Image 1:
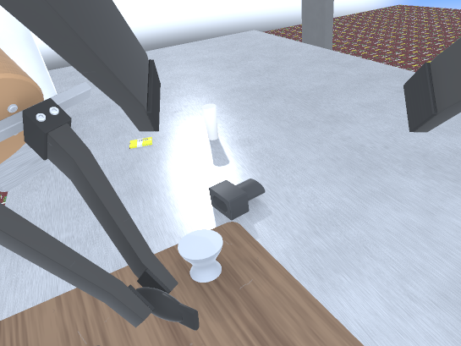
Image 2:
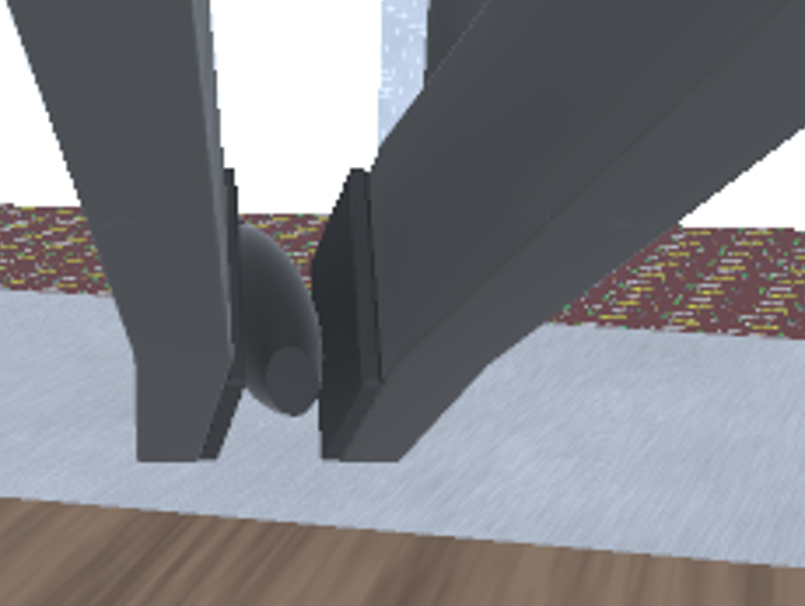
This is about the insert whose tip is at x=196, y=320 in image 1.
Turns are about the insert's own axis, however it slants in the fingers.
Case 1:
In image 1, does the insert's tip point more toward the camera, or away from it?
toward
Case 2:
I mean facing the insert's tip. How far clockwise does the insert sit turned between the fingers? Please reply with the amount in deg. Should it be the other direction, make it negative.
19
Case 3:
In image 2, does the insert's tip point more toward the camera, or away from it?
away
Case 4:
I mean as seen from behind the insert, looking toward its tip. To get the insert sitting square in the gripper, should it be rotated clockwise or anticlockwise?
clockwise
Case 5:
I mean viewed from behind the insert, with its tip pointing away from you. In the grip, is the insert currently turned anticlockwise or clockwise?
anticlockwise
